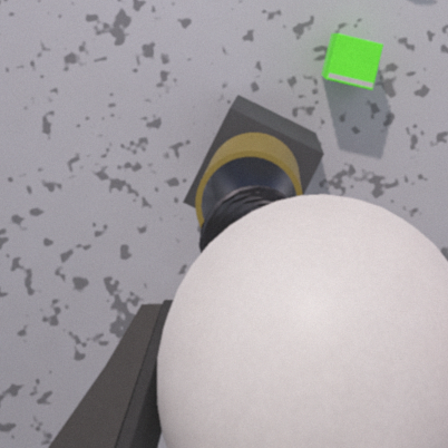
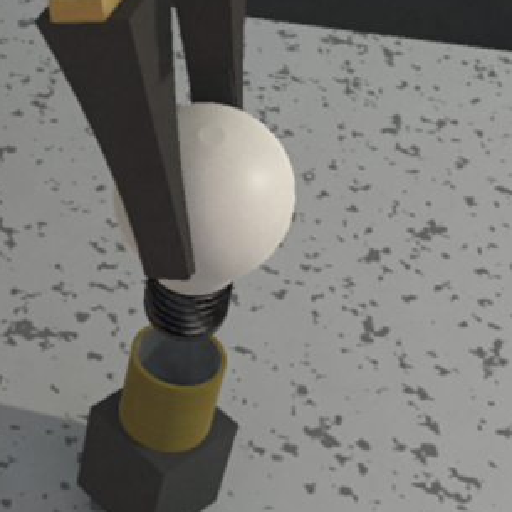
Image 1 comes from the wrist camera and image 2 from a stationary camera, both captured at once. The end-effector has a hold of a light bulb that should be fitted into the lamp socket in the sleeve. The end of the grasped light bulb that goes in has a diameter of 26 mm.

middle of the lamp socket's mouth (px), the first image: (249, 204)
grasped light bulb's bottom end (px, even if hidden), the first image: (251, 235)
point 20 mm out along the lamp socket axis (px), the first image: (245, 228)
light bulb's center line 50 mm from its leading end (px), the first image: (310, 340)
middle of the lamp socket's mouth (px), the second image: (179, 354)
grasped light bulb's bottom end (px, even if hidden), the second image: (185, 307)
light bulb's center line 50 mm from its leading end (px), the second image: (200, 207)
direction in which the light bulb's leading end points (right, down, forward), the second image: [0.02, 0.58, 0.82]
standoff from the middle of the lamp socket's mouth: 21.5 mm
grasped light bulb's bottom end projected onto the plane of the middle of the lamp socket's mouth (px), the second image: (173, 356)
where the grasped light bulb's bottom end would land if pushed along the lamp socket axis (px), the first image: (255, 208)

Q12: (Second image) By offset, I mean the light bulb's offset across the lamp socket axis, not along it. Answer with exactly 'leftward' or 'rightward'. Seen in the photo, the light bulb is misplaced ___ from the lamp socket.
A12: leftward

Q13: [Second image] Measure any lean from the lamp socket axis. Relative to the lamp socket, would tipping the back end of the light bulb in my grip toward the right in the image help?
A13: Yes

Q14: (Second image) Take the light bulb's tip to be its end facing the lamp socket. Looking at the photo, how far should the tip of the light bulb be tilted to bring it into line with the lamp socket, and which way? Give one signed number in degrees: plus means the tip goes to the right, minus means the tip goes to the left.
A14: -2°

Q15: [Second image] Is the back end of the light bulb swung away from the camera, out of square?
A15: No

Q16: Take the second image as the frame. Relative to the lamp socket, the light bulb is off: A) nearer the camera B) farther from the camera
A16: A

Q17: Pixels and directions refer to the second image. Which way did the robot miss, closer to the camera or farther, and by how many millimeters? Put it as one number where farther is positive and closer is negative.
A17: -1.3 mm
